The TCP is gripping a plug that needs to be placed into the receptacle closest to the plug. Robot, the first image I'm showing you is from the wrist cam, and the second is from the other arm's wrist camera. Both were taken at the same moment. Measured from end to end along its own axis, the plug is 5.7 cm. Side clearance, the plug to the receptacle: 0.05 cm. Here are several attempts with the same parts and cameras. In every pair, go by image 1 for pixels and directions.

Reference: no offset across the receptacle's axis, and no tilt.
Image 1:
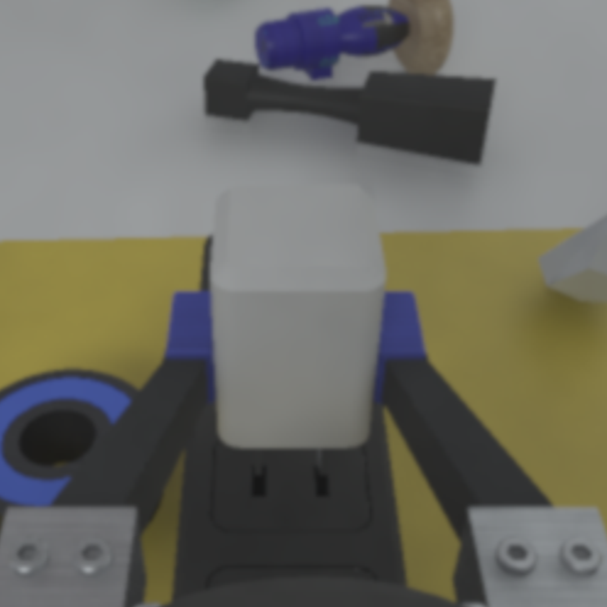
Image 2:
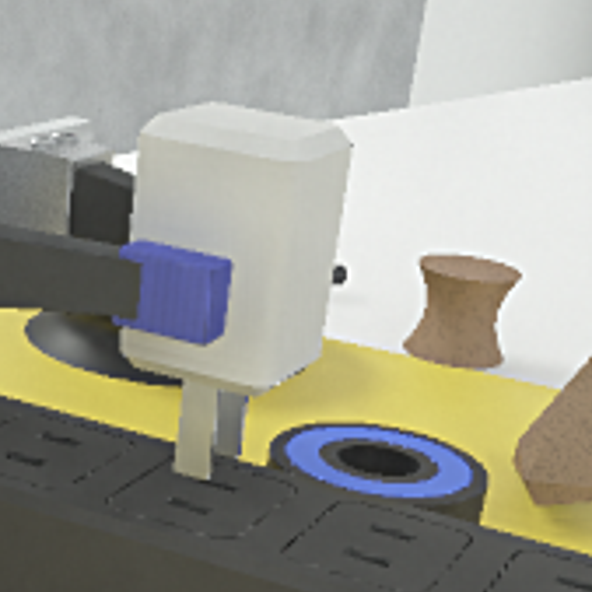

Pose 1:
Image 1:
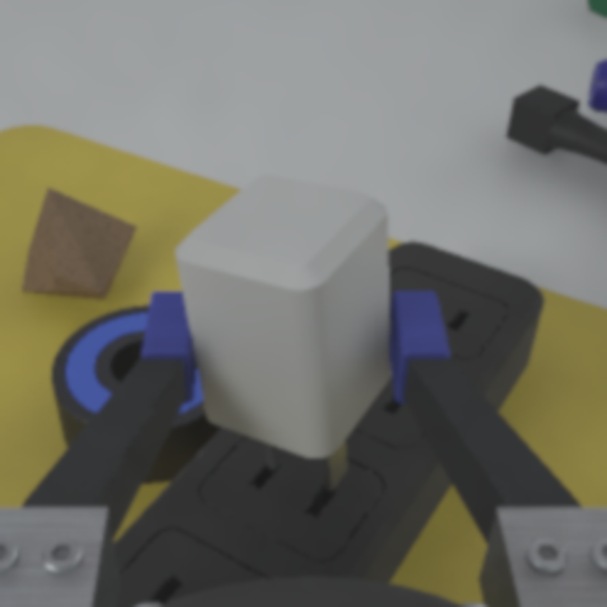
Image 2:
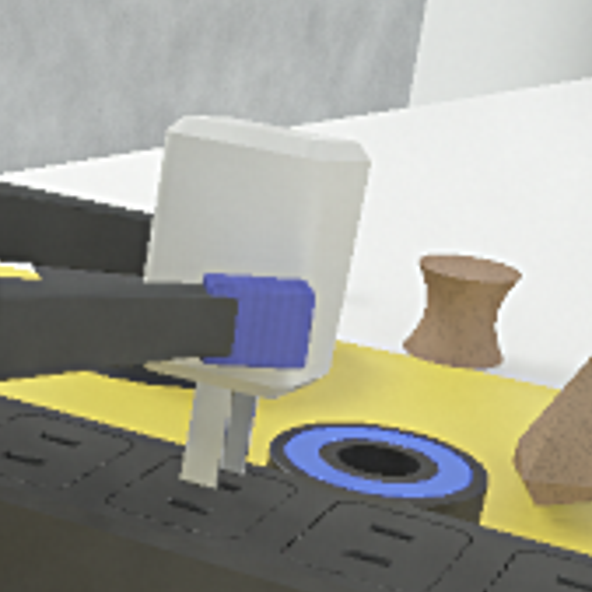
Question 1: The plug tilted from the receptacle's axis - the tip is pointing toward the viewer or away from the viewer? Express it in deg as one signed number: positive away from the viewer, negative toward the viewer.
-4

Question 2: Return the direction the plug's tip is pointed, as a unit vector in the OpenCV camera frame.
[0.10, 0.79, 0.60]

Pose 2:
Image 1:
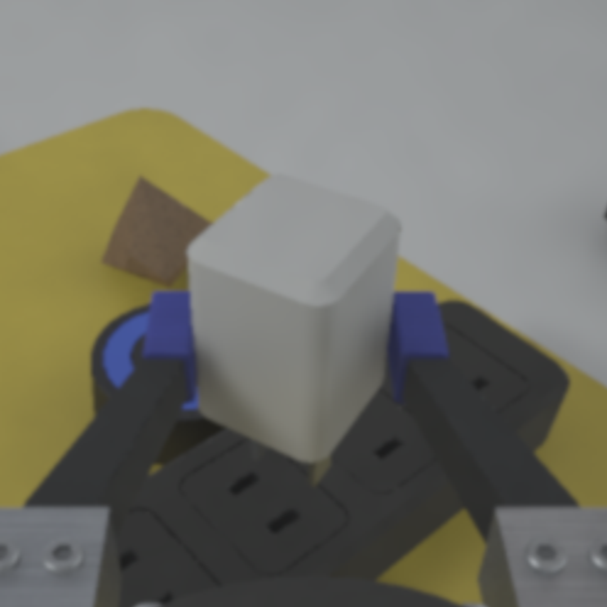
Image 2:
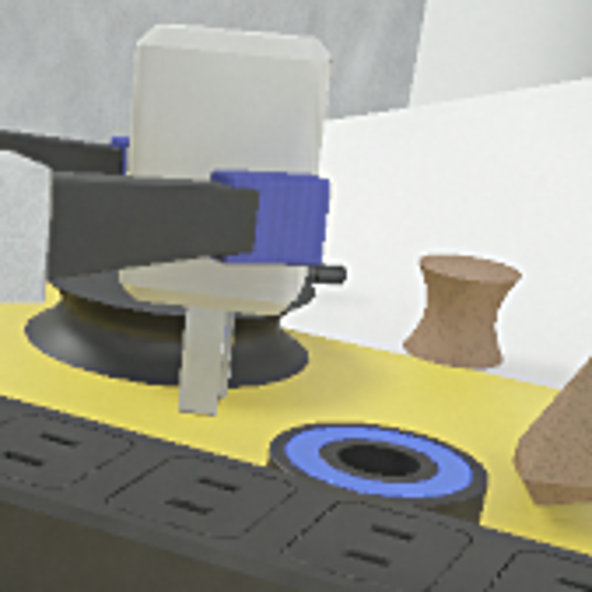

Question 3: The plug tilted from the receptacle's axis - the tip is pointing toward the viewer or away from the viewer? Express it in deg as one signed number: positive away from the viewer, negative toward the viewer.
0

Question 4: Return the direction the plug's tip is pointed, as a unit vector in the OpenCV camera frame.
[0.00, 0.75, 0.66]

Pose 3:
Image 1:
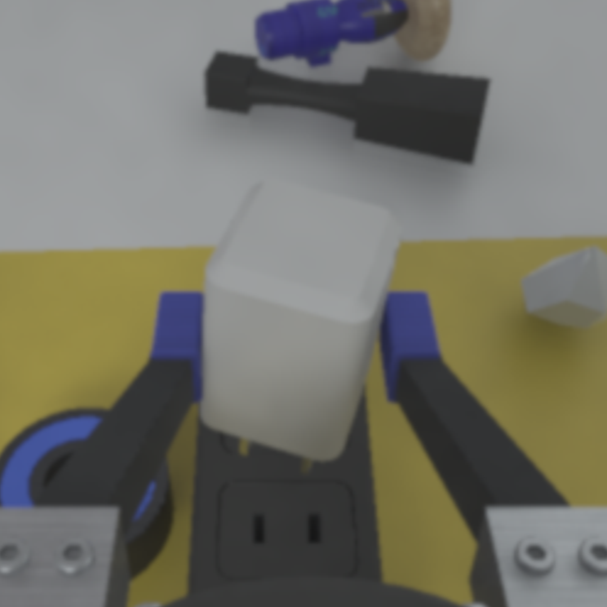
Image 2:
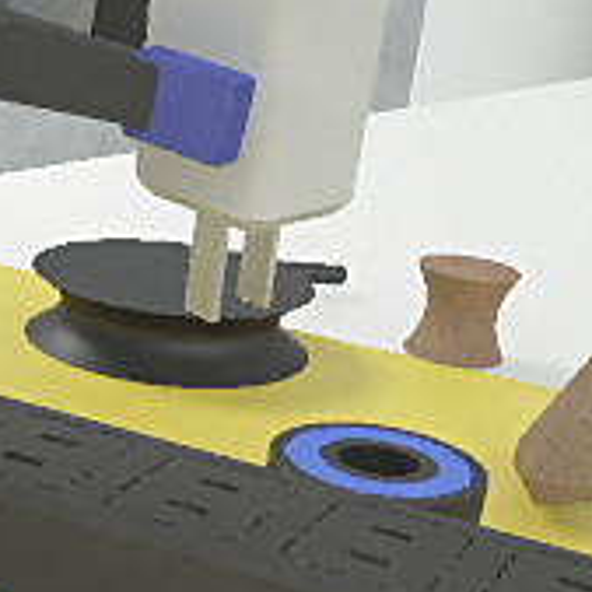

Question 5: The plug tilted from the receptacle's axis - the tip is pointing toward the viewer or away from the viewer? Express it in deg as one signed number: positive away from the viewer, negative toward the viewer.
-3

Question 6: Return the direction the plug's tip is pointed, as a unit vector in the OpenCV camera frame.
[-0.08, 0.69, 0.72]
